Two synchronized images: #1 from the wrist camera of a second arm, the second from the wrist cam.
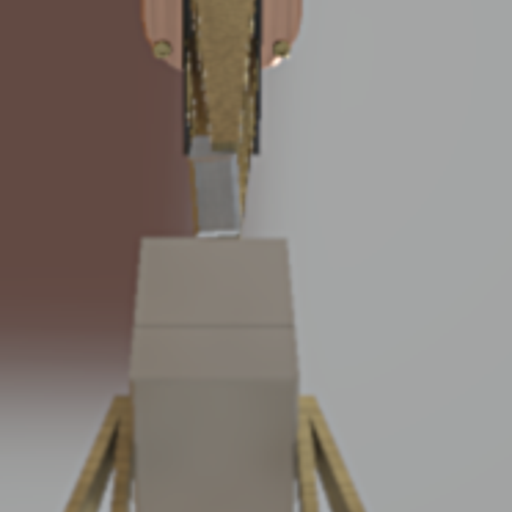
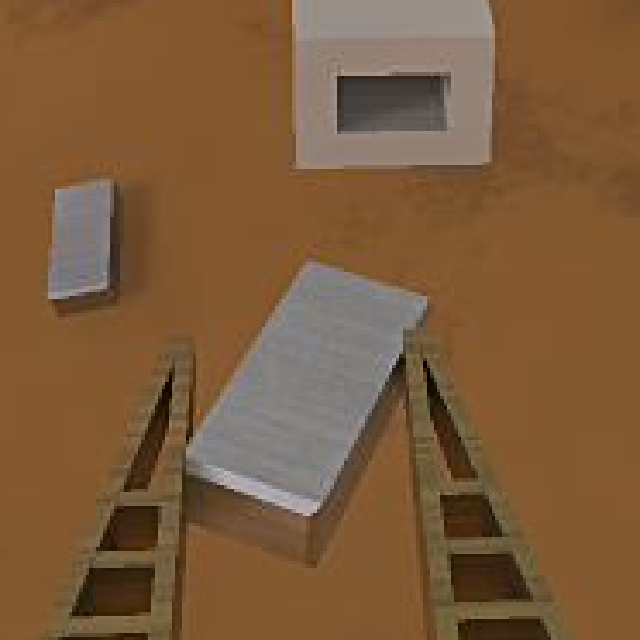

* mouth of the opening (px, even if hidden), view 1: (214, 313)
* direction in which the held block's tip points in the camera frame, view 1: [-0.01, 0.05, -1.00]
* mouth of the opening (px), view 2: (393, 103)
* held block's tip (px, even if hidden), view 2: (368, 302)
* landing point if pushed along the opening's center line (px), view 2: (353, 103)
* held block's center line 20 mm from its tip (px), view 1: (216, 179)
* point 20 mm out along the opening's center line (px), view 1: (214, 235)
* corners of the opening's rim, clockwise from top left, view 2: (337, 75), (450, 73), (448, 129), (338, 132)
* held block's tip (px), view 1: (215, 196)
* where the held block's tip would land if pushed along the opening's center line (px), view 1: (215, 343)
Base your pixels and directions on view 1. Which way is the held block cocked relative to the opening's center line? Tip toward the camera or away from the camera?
toward
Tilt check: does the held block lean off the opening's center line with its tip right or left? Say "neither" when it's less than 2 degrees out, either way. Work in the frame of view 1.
neither
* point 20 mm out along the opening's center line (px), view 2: (404, 193)
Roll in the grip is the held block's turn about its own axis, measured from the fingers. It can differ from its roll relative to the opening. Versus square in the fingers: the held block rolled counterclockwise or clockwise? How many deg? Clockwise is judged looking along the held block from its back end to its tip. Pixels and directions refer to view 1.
4.4 degrees clockwise
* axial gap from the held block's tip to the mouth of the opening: 39.8 mm
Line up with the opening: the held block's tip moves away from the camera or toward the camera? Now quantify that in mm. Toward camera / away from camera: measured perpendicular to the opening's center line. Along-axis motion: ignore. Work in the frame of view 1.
5.5 mm toward
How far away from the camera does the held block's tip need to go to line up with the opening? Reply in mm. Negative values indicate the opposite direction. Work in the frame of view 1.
-5.5
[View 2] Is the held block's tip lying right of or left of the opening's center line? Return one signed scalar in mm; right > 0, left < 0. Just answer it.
-5.4
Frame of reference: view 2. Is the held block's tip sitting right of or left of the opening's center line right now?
left
